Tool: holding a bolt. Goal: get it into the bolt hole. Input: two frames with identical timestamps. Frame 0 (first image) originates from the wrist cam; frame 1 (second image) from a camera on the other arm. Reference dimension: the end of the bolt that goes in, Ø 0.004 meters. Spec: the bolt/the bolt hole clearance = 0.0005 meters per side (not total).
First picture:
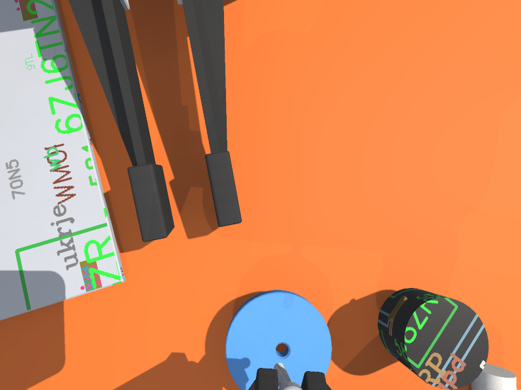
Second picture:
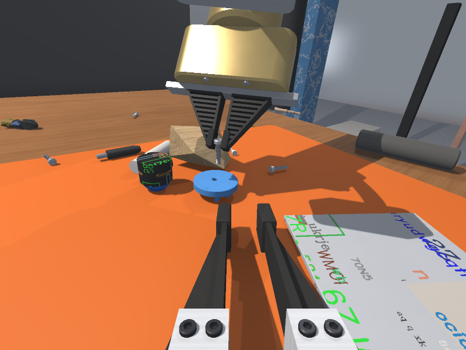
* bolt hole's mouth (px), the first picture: (282, 350)
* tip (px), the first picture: (279, 368)
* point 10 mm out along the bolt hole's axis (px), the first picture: (285, 361)
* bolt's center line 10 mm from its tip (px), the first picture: (284, 381)
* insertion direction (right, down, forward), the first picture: [-0.05, 0.14, 0.99]
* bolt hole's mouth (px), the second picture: (214, 179)
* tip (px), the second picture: (218, 163)
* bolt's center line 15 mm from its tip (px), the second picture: (218, 147)
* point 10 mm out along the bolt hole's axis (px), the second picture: (215, 169)
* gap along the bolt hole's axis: 16.0 mm
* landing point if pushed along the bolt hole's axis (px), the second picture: (218, 179)
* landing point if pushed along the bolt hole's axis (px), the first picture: (274, 351)

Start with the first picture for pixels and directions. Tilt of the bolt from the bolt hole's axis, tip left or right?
left

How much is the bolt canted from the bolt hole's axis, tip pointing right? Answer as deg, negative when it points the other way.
-2.5

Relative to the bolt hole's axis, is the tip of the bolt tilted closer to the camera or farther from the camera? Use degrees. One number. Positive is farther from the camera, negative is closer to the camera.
0.9

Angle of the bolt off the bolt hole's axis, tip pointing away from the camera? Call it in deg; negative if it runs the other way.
0.9

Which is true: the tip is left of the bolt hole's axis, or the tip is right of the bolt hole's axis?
left

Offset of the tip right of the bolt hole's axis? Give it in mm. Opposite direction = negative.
-3.0

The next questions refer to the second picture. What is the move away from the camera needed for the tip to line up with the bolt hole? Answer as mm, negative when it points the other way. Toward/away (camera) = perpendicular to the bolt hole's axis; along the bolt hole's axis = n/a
0.7

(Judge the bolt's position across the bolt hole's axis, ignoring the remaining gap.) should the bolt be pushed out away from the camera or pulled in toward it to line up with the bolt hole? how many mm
pushed out away from the camera, 0.7 mm

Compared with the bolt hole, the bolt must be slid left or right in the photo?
Left

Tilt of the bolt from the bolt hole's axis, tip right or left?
right

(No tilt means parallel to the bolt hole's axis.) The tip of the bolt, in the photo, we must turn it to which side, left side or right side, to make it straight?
left
